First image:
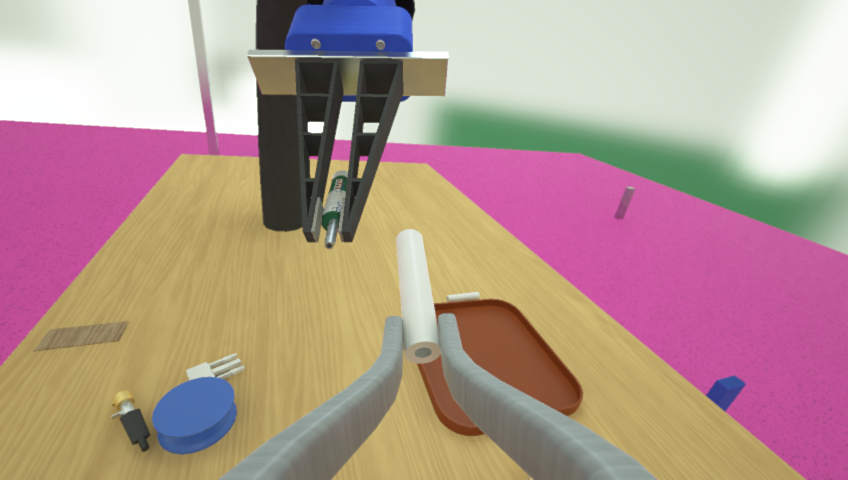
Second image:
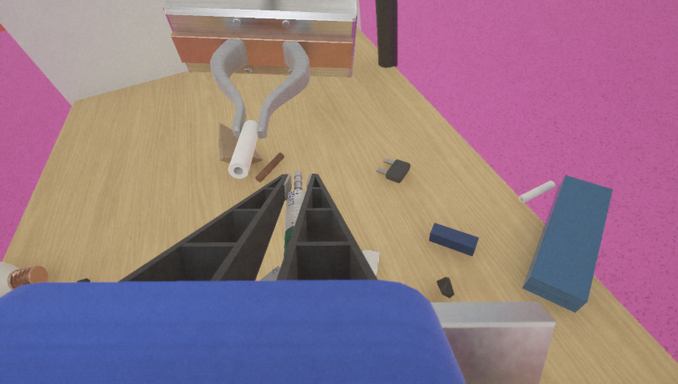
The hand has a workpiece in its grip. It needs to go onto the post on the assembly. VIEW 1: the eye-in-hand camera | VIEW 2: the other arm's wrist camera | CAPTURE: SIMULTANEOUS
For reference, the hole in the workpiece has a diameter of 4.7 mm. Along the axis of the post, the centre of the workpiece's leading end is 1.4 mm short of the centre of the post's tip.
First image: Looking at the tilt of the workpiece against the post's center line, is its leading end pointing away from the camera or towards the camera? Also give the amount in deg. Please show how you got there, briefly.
If it were straight, the workpiece would be seen about 32° from end-on
It's seen about 38° from end-on
Its tail end leans 38 - 32 = 6° away from the camera, so its leading end points towards the camera
So: 6° towards
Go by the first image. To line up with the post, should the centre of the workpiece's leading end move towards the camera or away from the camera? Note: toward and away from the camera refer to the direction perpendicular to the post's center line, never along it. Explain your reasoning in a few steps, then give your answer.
The first image: leading end at [409, 239], post at [329, 245]
The second image: leading end at [238, 171], post at [298, 172]
Let g be the gap along the axis, d the offset away from the first image's camera, and s the offset to the right in the first image
s ≈ 29.9 mm
In the first image it looks -8.2 mm out along the axis: 0.55 g + 0.82 d - 0.16 s = -8.2
In the second image it looks 0.2 mm out along the axis: 0.65 g - 0.75 d - 0.15 s = 0.2
Solving: g = 1.4 mm, d = -5.1 mm
So: Away
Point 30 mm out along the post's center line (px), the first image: [318, 298]
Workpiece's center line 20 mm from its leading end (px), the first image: [413, 276]
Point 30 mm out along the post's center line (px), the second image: [298, 139]
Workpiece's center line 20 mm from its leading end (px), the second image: [244, 151]
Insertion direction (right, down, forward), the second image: [0.08, 0.69, -0.72]
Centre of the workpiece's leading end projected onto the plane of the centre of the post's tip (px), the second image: [238, 172]
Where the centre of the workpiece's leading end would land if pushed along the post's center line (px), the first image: [409, 237]
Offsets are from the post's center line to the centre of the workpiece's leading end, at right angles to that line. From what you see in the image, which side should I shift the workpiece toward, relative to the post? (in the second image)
The right
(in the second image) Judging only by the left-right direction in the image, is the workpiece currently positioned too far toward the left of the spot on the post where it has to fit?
Yes
